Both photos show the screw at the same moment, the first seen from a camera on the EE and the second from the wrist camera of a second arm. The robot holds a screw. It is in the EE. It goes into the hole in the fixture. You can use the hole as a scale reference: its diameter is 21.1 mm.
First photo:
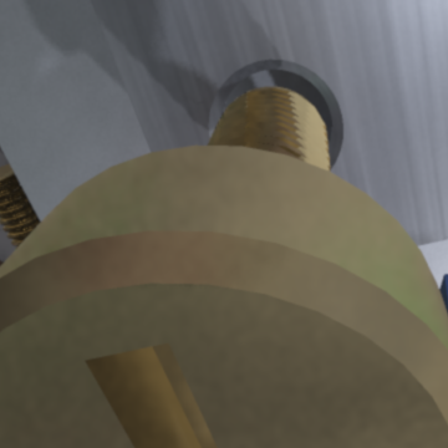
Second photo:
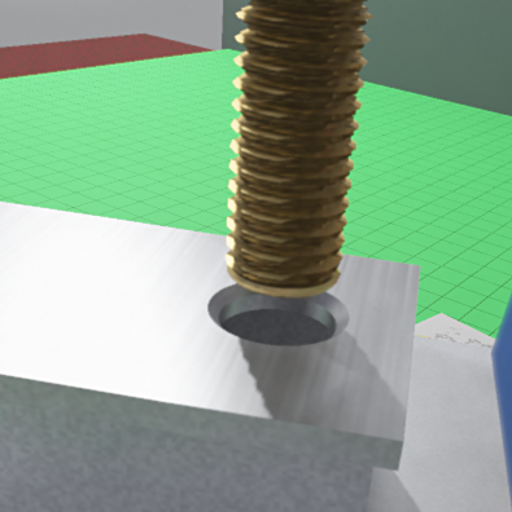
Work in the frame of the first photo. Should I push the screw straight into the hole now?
Yes. It's lined up and straight, so guide it straight in.
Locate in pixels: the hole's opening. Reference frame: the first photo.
(276, 132)
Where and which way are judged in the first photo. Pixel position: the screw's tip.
(272, 143)
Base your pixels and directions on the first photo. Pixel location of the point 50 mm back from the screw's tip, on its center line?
(246, 283)
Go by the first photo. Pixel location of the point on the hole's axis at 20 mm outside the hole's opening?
(269, 168)
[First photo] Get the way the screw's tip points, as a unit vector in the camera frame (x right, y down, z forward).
[0.00, -0.57, 0.82]
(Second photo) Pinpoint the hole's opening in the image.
(278, 310)
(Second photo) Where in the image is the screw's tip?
(282, 274)
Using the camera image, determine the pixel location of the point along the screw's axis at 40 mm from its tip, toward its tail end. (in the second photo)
(303, 27)
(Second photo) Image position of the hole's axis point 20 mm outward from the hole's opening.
(287, 202)
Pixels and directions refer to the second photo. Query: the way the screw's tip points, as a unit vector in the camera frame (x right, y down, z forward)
[-0.10, 0.86, 0.50]
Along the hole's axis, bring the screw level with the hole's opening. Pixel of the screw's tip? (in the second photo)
(279, 310)
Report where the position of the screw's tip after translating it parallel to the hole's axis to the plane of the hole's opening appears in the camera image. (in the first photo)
(274, 131)
